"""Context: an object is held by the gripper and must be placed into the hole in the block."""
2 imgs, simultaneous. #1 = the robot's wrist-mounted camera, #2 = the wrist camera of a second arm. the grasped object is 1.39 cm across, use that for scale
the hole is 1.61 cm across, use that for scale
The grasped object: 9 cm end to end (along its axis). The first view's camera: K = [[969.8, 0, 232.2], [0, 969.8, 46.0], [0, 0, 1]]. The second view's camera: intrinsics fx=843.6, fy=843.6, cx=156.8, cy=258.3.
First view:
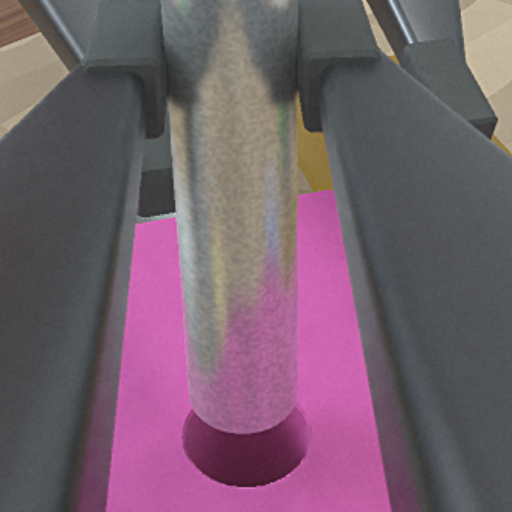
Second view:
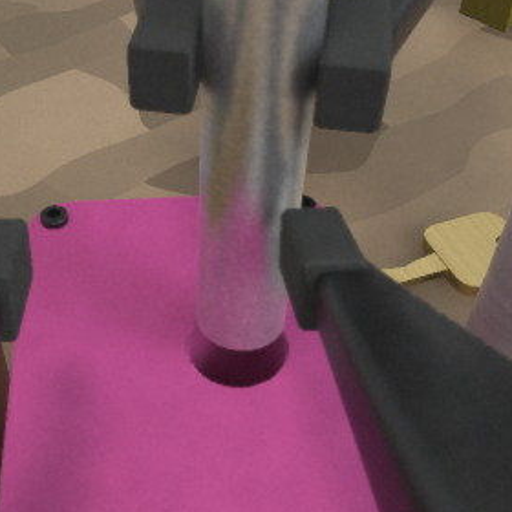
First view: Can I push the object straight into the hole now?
Yes. It's lined up and straight, so guide it straight in.
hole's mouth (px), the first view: (247,432)
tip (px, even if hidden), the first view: (243,395)
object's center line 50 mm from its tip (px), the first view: (230,42)
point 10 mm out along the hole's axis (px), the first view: (245,375)
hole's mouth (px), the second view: (236,345)
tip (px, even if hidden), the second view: (240,319)
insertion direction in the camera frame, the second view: [0.02, 0.70, 0.72]
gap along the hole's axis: 6.6 mm
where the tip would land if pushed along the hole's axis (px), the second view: (238,345)
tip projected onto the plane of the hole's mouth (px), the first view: (245,432)

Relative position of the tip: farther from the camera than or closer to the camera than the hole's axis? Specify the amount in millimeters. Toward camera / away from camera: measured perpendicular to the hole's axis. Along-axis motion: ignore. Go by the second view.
0.0 mm

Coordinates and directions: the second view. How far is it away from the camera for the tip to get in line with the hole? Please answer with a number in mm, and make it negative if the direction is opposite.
0.0
